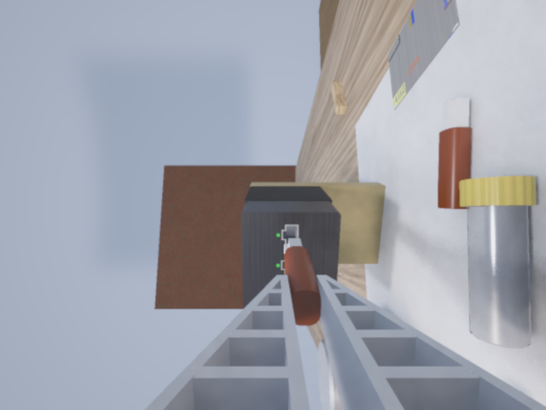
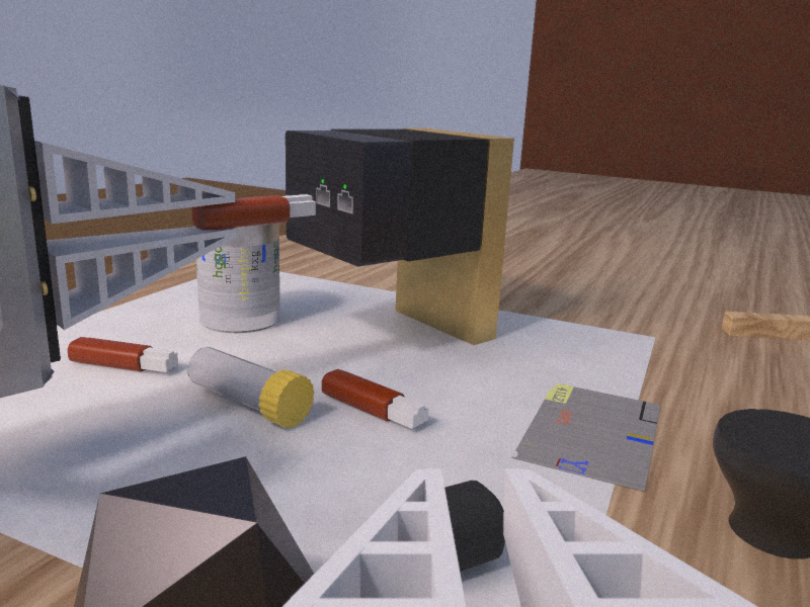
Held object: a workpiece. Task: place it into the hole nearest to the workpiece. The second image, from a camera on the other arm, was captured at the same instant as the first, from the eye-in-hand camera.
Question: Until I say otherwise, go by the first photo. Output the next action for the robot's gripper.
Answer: It's lined up and straight, so slide it straight in.
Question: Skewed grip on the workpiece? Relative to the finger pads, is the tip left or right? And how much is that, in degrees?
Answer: left, 0.1°
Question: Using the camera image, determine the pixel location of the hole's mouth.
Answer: (291, 235)
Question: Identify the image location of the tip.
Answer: (294, 248)
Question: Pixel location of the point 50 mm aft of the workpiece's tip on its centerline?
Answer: (303, 298)
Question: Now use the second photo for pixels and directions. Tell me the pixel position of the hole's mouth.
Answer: (345, 203)
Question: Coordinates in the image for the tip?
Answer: (309, 206)
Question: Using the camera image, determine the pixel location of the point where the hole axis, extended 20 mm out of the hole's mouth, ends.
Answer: (311, 206)
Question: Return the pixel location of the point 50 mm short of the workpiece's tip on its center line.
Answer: (212, 214)
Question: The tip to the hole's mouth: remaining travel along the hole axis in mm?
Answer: 21 mm
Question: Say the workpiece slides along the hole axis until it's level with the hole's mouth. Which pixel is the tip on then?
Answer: (345, 203)
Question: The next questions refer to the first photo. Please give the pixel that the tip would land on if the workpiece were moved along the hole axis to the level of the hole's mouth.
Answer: (291, 235)
